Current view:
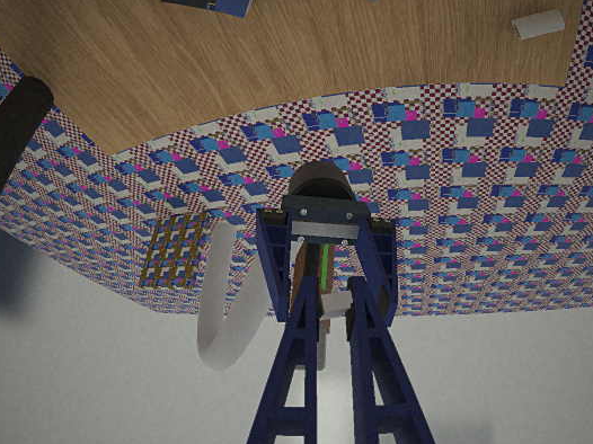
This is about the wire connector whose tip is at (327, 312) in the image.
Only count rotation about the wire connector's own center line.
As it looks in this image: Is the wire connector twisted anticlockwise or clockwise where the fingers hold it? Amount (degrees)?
10° anticlockwise
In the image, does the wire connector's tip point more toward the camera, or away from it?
away
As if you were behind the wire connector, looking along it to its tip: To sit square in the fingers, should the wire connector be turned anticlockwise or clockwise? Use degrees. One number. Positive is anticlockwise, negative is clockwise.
-10
